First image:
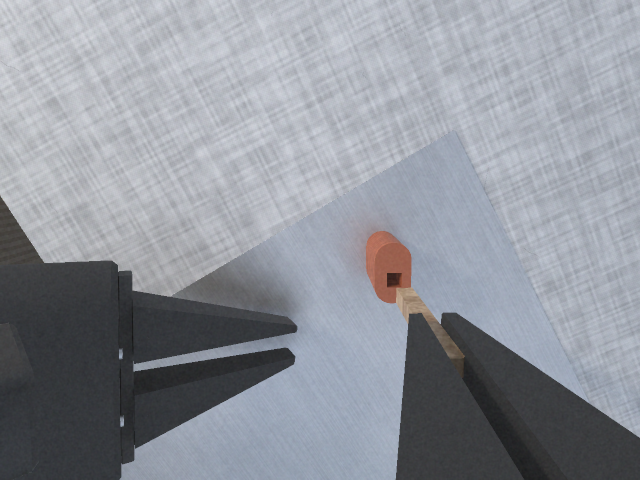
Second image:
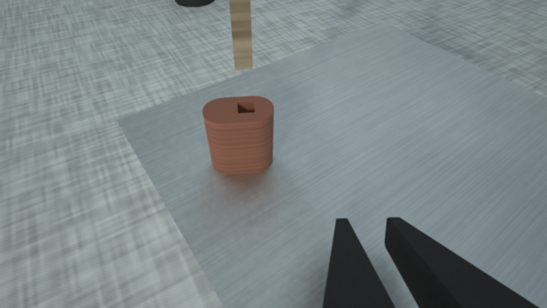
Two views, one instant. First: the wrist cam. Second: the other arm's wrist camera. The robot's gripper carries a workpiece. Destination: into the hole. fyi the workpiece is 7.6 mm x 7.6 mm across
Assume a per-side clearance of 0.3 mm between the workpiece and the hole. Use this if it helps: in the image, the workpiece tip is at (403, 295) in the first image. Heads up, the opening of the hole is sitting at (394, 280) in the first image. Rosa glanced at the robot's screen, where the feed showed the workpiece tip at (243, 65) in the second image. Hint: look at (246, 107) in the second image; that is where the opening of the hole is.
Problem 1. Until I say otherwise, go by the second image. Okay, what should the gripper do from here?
It's lined up and straight, so push it straight in.
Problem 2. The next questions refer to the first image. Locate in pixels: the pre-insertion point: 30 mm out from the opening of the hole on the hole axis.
(407, 300)
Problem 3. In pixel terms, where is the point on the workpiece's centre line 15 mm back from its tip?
(411, 307)
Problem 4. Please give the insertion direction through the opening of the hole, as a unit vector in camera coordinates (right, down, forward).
[-0.01, -0.19, 0.98]
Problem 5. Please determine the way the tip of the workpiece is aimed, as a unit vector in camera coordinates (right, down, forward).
[-0.01, -0.19, 0.98]
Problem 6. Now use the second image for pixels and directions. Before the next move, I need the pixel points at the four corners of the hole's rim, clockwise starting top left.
(237, 102), (253, 101), (255, 112), (237, 113)
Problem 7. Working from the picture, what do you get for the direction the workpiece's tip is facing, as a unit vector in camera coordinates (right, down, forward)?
[-0.01, 0.70, 0.72]
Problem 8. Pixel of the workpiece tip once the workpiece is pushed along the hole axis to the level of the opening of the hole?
(246, 107)
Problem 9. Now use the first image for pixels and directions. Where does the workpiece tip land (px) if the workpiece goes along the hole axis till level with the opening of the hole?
(394, 280)
